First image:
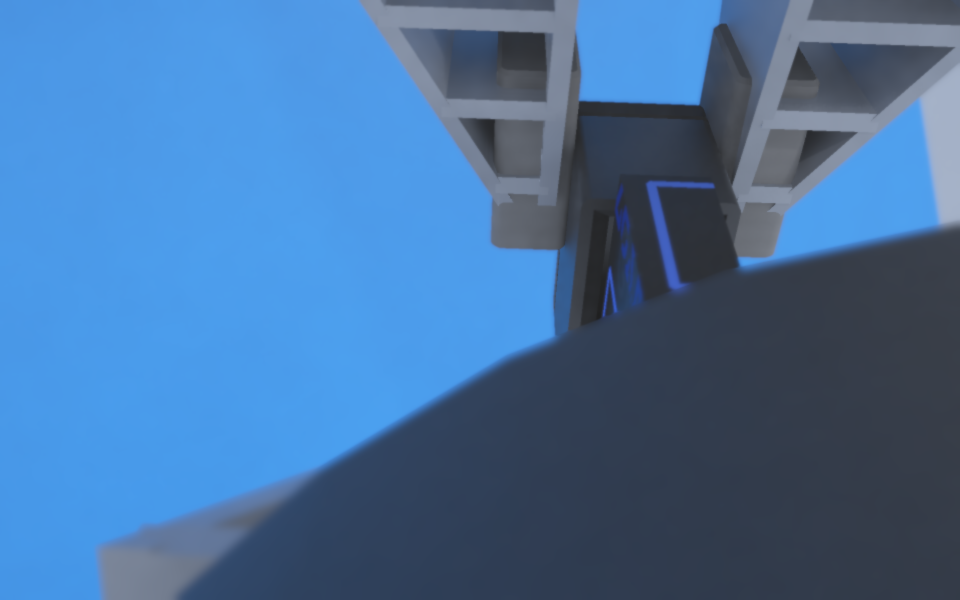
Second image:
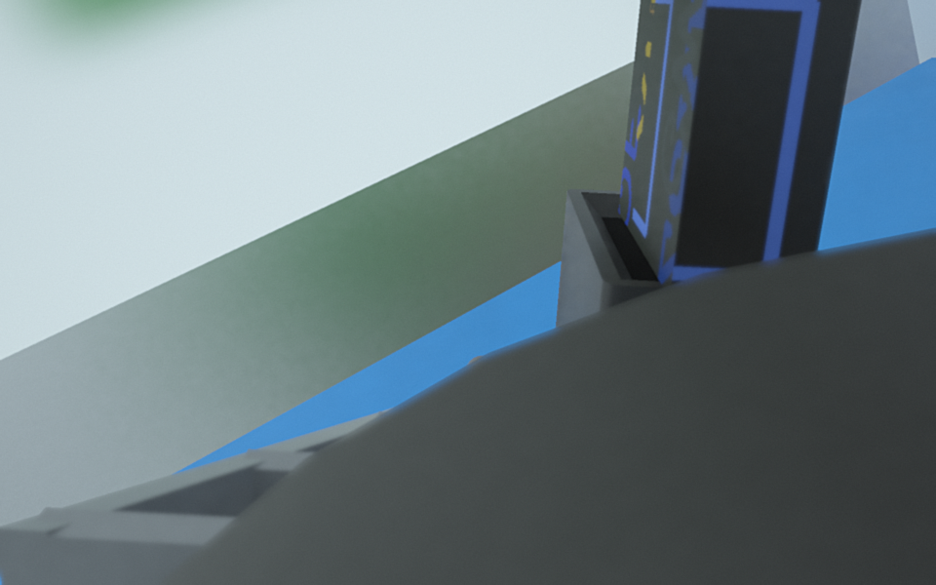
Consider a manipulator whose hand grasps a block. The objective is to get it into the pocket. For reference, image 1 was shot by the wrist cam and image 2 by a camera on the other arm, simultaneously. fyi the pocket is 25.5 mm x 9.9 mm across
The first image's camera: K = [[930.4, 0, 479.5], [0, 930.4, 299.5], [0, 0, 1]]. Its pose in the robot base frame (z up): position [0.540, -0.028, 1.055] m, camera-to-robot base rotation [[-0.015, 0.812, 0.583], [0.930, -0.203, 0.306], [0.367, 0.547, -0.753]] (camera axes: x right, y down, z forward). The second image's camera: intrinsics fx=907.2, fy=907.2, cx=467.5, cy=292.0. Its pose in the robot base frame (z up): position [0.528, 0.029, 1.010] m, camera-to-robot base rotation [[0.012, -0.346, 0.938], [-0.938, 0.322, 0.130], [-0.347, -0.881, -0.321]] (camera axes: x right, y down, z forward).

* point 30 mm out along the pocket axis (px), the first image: (679, 536)

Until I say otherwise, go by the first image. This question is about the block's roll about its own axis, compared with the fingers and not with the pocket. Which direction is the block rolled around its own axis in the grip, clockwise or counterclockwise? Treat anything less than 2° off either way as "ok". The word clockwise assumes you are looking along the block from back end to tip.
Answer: ok
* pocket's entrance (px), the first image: (642, 322)

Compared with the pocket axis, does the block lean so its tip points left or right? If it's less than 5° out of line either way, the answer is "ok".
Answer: ok

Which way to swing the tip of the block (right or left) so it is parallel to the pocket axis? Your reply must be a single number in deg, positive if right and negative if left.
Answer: 0
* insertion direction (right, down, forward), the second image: [-0.05, 0.95, 0.32]
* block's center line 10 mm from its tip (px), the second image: (714, 124)
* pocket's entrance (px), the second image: (677, 232)
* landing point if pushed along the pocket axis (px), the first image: (648, 273)
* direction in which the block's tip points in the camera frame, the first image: [0.03, -0.61, 0.79]
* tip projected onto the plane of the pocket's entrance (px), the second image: (697, 254)

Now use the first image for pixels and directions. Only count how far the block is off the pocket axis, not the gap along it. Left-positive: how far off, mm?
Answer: -1.7 mm

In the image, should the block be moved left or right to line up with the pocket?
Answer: Left
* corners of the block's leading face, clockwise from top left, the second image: (618, 212), (717, 218), (807, 306), (669, 299)
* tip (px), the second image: (697, 252)

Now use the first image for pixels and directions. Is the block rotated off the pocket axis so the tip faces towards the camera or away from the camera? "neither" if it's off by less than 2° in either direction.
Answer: neither

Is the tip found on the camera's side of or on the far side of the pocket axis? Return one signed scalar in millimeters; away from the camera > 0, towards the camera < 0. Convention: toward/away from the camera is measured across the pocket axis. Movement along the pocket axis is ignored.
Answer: -6.7

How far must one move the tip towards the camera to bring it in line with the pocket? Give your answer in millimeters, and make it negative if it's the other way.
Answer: -6.7
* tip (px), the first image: (648, 274)
